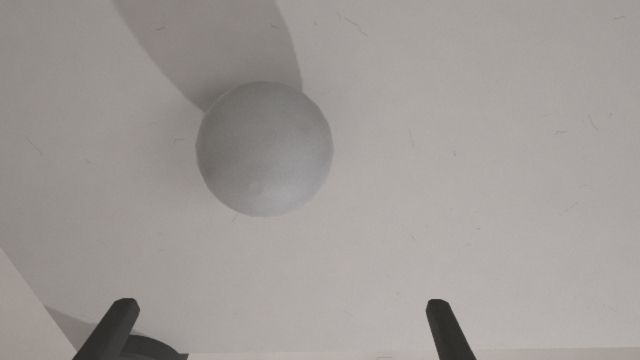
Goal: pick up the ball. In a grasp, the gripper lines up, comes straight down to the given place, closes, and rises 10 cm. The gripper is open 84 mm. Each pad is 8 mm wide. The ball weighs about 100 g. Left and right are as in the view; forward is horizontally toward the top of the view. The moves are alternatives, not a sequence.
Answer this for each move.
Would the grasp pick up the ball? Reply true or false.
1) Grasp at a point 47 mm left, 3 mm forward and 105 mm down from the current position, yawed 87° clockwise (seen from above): false
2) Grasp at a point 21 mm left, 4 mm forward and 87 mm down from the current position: true
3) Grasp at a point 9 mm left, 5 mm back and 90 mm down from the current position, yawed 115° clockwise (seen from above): true
